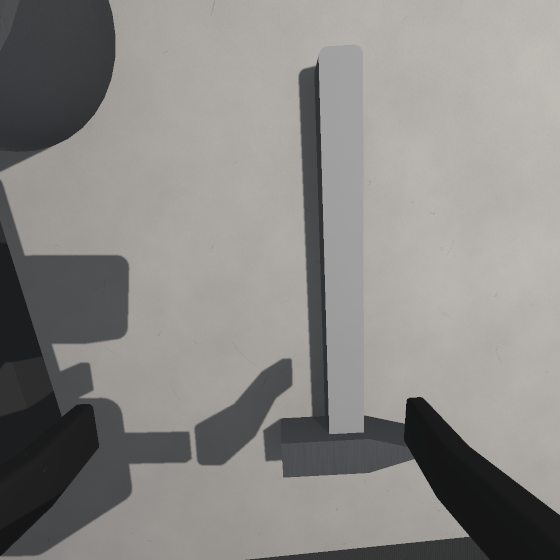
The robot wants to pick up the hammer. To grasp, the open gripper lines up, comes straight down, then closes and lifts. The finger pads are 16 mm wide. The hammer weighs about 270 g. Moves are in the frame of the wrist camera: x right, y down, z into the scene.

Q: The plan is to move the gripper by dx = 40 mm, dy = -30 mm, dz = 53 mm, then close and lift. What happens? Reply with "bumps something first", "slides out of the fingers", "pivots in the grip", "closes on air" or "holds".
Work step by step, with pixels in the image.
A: Open fingertips: (241, 314) and (442, 310)
Their height above the table: 21 mm
Way in: clear.
Between the pads: nothing. They close 5 mm short of it.
Answer: closes on air
